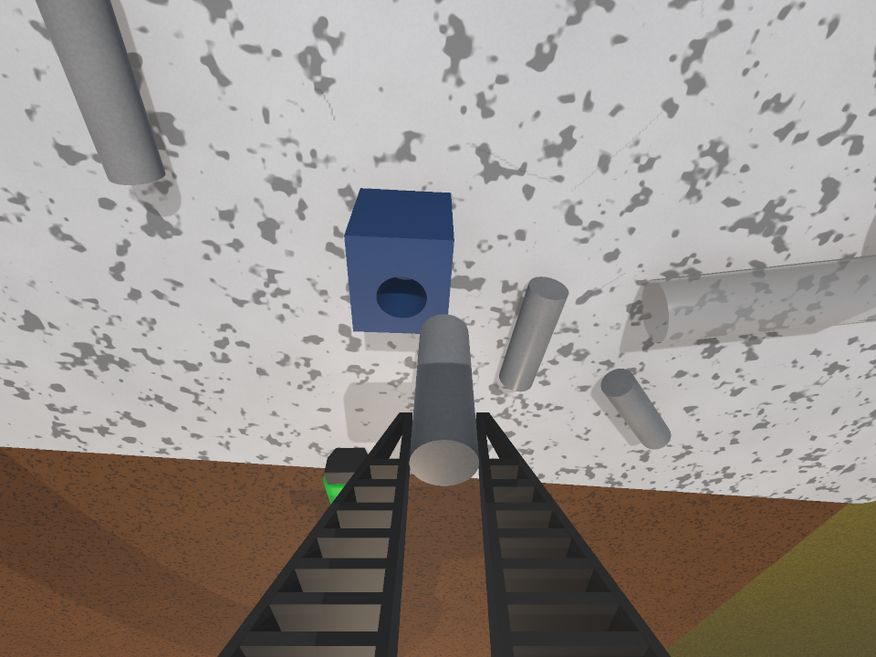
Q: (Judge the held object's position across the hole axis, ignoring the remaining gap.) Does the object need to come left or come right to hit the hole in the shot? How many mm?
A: Left, 12.6 mm
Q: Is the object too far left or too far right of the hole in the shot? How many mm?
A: Right, 12.6 mm
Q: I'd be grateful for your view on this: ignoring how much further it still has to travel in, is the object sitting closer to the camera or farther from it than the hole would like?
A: farther
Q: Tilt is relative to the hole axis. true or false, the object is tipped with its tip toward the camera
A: false
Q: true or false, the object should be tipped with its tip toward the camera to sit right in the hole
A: true
